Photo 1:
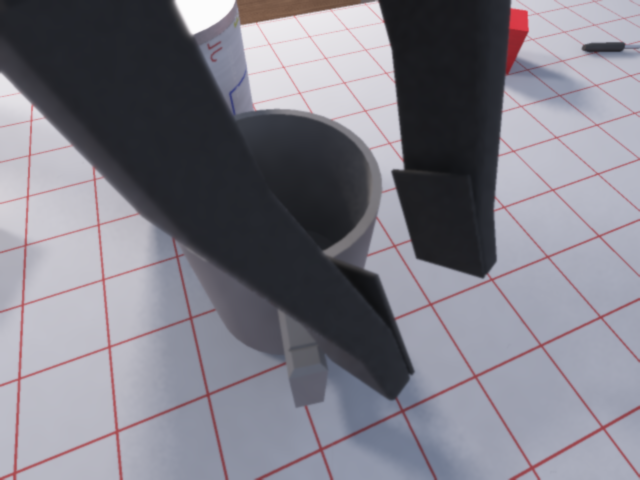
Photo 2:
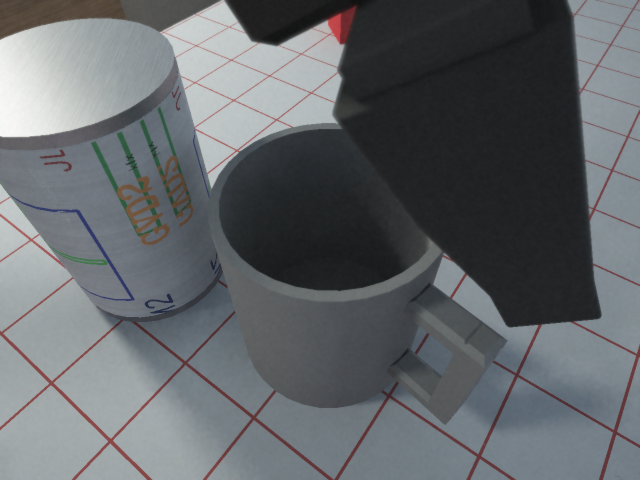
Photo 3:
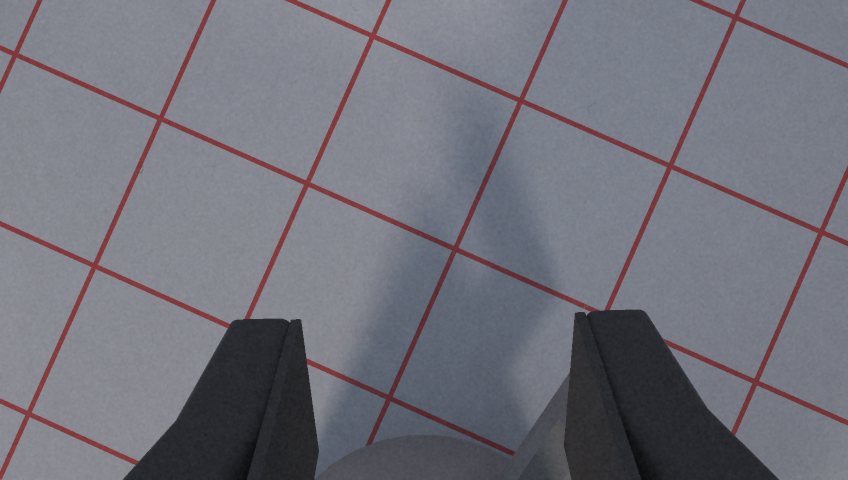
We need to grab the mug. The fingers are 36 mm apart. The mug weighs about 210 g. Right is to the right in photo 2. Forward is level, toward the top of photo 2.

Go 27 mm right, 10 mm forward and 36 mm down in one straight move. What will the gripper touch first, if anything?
Nothing
